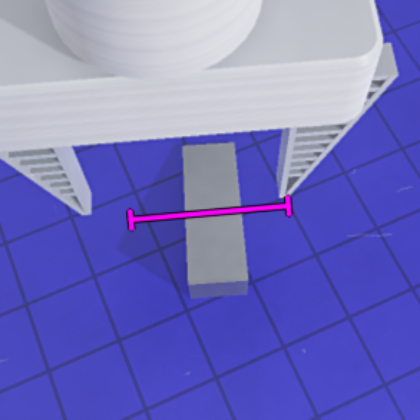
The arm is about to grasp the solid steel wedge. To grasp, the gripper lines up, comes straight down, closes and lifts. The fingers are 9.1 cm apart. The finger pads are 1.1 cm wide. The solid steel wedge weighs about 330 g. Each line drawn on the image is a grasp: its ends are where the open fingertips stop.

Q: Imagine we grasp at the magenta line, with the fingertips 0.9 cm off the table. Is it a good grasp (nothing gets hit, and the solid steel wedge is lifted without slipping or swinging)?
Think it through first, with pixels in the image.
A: Open fingertips: (130, 219) and (288, 205)
Way in: clear.
The fingers overlap it by 0.7 cm from their tips.
Width at the pads: 3.1 cm
Once gripped, the pads press on it head-on.
Weight: about 330 g
Center of mass: (214, 232), 1.2 cm horizontally from the middle of where it's gripped
The pads can hold that.
Answer: Yes
